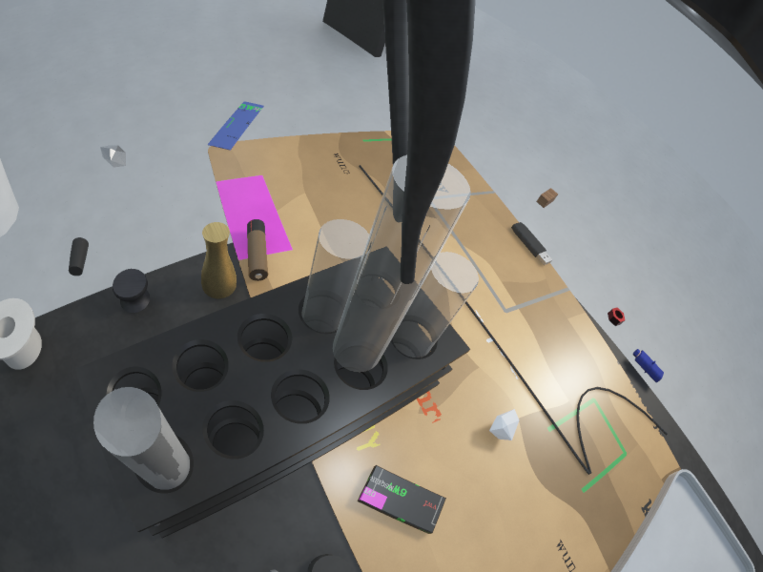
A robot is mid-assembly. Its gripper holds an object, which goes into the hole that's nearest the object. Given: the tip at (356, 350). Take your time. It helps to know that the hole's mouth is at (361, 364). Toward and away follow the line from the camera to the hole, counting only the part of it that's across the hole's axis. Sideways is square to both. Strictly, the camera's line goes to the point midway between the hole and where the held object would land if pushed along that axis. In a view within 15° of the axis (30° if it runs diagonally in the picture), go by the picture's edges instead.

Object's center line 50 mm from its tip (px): (382, 293)
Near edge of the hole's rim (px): (352, 383)
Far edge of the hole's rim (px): (369, 346)
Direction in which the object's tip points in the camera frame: [-0.24, 0.57, 0.79]
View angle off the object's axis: 29 degrees
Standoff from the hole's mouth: 16.6 mm
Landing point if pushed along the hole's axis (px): (349, 365)

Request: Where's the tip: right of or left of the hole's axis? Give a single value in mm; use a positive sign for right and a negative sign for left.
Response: -5.3

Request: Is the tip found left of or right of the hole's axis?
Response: Left

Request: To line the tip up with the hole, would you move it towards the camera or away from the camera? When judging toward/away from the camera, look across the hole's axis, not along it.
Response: Away

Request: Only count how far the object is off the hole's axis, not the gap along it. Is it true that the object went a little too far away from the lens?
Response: No
